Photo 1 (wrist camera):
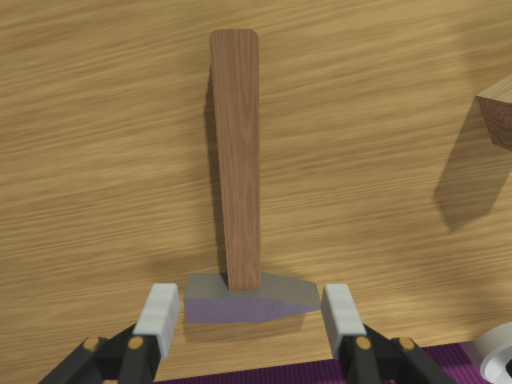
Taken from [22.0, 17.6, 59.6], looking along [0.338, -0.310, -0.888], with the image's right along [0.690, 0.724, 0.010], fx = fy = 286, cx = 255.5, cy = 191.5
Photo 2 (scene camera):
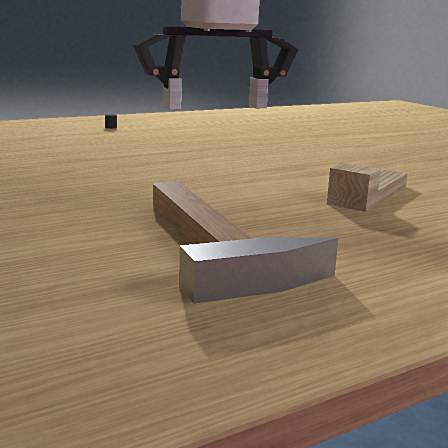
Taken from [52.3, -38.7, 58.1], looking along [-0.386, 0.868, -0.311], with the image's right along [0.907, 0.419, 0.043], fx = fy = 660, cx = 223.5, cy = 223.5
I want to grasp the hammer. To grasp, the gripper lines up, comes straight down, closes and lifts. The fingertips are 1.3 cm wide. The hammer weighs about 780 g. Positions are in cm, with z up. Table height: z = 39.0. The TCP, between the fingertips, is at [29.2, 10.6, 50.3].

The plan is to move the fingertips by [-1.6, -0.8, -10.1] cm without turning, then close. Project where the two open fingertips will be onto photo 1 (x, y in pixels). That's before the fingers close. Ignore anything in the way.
[186, 184] and [271, 185]

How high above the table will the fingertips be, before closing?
1.2 cm

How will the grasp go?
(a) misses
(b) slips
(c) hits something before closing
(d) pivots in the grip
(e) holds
d

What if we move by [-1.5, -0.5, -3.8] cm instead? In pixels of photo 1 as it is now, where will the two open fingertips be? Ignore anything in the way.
[167, 232] and [283, 233]

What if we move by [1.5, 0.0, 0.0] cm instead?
[203, 312] and [340, 312]
